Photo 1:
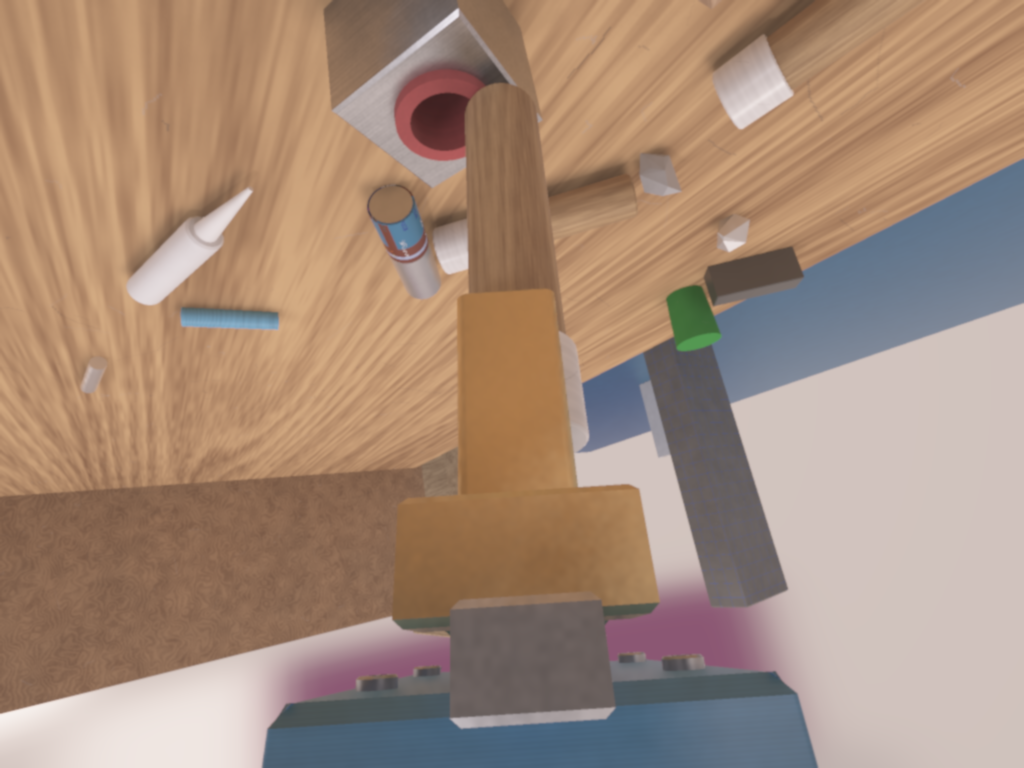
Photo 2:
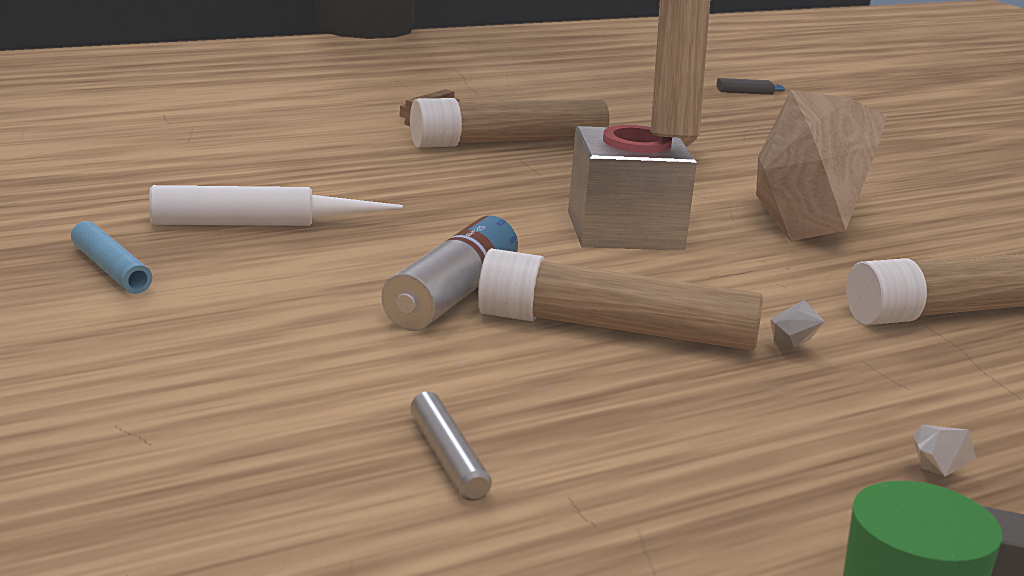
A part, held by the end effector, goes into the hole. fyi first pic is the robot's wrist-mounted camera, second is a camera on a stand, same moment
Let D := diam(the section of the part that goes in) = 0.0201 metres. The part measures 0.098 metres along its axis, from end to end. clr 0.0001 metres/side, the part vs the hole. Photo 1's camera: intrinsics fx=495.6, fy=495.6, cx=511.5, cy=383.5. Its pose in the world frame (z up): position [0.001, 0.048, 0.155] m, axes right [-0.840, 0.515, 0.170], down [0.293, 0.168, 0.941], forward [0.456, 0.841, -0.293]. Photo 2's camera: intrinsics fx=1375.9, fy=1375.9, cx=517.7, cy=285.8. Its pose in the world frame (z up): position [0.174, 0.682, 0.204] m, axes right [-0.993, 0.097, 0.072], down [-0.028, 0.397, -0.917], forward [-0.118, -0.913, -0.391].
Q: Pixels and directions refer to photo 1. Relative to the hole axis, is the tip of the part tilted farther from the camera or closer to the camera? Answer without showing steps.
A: farther
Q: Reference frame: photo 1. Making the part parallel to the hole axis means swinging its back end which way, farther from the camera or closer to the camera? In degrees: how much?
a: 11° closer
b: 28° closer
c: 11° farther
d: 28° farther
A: c
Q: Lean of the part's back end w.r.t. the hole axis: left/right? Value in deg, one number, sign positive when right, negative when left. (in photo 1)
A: -5
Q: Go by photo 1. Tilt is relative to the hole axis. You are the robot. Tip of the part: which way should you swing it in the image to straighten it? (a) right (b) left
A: b
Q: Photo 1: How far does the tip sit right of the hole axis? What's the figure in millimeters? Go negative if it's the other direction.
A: 15.4
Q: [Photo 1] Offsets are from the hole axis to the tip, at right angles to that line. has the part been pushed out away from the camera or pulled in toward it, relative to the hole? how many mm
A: pulled in toward the camera, 0.7 mm
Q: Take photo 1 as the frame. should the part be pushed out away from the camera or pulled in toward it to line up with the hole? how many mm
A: pushed out away from the camera, 0.7 mm
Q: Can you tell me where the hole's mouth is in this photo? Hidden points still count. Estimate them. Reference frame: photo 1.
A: (446, 123)
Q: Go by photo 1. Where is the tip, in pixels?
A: (500, 116)
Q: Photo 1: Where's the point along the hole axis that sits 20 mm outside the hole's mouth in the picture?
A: (456, 181)
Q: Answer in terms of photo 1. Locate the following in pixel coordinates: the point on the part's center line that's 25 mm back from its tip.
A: (505, 178)
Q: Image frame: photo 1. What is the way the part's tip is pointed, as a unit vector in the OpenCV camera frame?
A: [-0.06, -0.88, 0.47]
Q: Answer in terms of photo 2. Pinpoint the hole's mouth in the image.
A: (637, 134)
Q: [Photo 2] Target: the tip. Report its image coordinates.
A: (674, 136)
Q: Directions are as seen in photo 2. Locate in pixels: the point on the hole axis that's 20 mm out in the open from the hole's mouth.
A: (643, 87)
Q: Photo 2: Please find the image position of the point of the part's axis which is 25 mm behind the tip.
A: (679, 74)
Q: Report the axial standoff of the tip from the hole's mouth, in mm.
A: 2.1
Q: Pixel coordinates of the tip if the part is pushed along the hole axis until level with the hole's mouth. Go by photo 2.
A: (674, 140)
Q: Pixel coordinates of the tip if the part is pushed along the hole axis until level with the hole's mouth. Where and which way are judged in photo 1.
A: (499, 111)
